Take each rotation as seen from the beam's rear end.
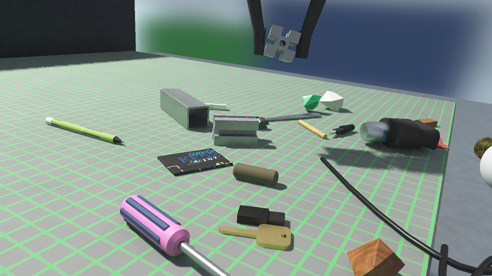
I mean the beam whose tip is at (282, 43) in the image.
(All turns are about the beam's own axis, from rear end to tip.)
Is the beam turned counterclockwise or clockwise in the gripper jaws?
Counterclockwise

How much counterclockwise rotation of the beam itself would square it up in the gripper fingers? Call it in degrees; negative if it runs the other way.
-12
